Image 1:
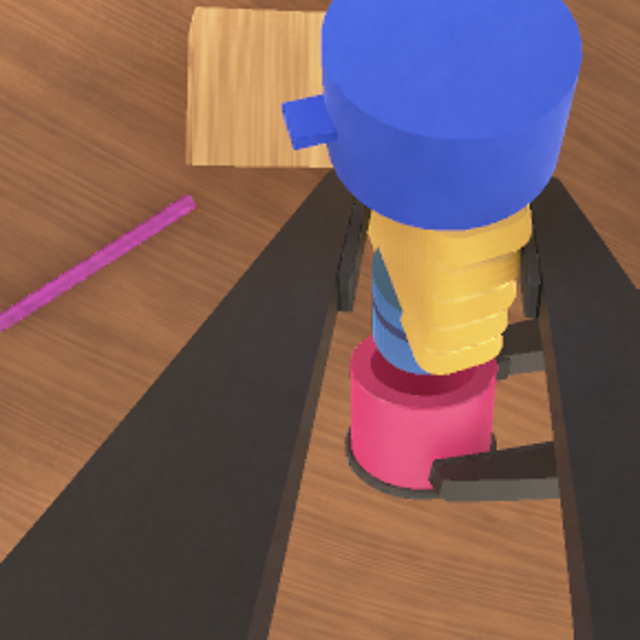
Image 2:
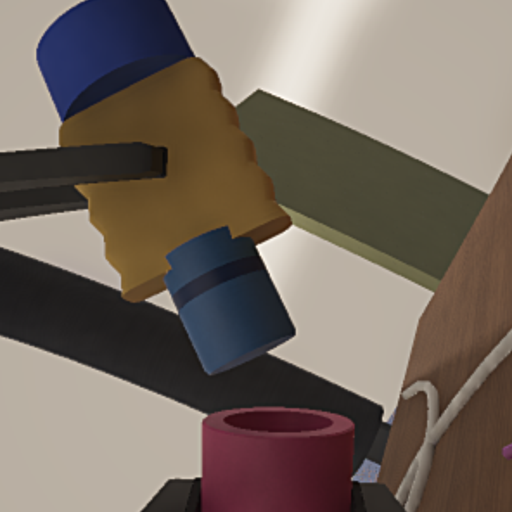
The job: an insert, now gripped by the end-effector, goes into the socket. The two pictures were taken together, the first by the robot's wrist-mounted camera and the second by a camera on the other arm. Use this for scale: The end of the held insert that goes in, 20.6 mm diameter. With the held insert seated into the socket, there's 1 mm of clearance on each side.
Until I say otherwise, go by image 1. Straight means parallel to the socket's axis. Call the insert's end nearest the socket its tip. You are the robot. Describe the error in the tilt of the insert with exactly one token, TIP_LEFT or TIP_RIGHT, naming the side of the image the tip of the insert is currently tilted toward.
TIP_LEFT

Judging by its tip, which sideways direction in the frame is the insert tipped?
Left

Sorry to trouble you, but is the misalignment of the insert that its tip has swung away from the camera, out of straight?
Yes

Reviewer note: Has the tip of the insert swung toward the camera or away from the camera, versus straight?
The tip has swung 28° away from the camera.

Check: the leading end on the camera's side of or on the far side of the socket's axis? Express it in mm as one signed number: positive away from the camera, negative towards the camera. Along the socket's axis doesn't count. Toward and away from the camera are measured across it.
-6.2
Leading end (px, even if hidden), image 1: [423, 329]
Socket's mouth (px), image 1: [423, 362]
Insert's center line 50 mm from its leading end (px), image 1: [438, 185]
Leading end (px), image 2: [252, 354]
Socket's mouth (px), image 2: [278, 420]
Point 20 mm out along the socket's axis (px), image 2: [280, 322]
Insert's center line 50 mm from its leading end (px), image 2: [156, 148]
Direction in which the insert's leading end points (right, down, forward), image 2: [0.42, 0.90, -0.09]
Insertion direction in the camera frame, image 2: [-0.02, 0.99, 0.10]
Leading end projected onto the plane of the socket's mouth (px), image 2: [251, 417]
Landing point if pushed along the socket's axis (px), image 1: [422, 380]
